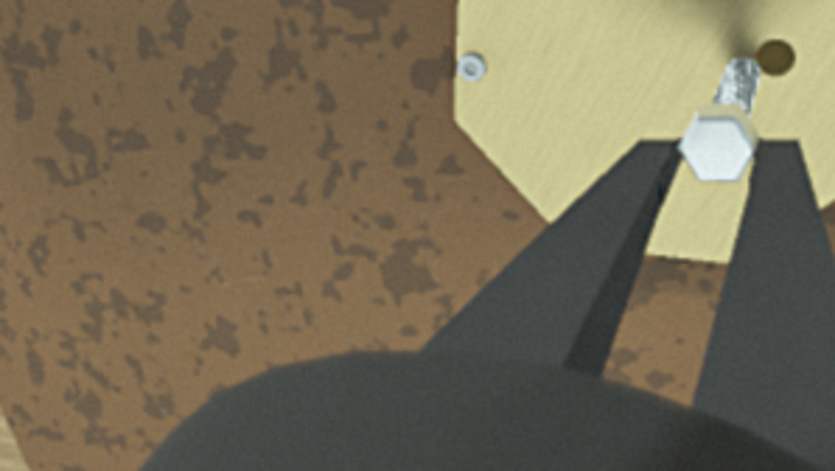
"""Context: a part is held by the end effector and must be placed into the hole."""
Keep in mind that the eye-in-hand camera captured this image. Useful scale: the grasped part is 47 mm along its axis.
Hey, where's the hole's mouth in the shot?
[775, 58]
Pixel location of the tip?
[742, 73]
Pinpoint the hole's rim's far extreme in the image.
[775, 77]
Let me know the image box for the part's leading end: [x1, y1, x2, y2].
[725, 57, 760, 90]
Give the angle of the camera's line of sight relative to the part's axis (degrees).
18
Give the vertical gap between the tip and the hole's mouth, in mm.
3.9
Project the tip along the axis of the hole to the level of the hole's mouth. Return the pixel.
[743, 67]
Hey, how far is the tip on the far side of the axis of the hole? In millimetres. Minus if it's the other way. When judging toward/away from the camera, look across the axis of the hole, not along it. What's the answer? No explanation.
2.0
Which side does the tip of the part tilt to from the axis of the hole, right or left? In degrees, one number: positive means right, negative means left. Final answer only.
5
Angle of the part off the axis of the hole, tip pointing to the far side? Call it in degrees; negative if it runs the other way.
4
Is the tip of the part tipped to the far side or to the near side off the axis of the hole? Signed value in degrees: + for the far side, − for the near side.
4
